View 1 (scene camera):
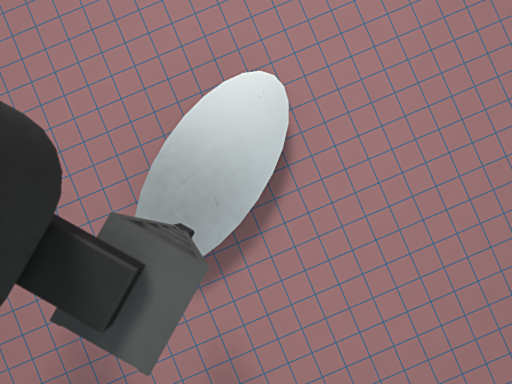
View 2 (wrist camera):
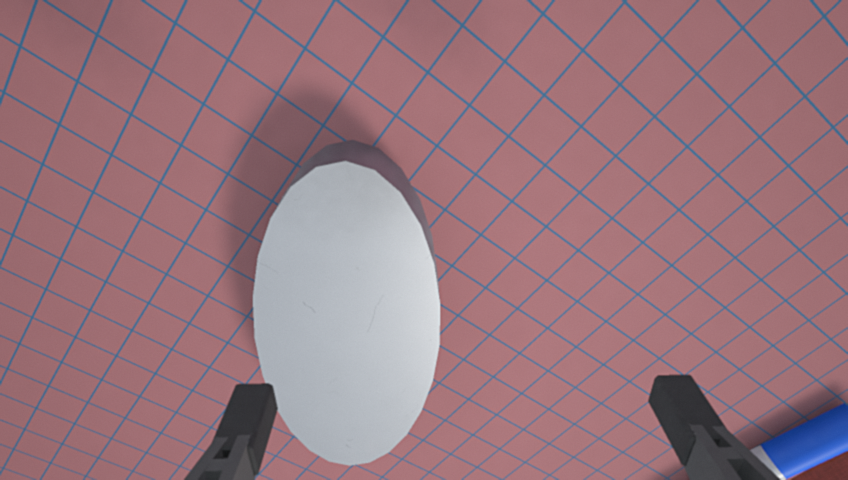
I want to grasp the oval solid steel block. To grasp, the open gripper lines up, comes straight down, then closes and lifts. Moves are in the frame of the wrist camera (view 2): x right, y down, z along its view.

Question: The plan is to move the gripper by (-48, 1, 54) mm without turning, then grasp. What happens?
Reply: The fingers miss it, and close on air.

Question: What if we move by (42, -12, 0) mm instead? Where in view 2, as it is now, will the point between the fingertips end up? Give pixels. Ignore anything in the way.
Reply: (649, 341)

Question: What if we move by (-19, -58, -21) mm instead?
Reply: (369, 113)
